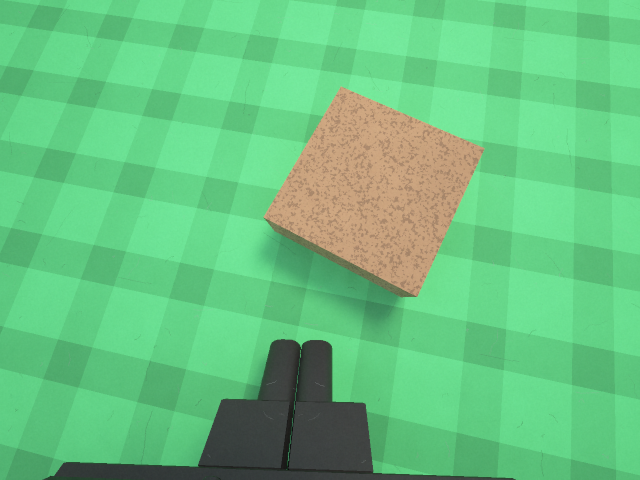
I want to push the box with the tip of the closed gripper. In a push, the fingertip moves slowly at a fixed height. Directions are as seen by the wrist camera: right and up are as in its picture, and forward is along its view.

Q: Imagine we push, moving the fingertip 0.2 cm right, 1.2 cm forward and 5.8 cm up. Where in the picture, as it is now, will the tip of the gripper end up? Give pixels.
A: (307, 216)

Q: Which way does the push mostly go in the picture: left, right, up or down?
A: up

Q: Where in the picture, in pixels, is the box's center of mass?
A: (371, 193)

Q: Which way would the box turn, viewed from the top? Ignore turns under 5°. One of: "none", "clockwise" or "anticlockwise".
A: clockwise
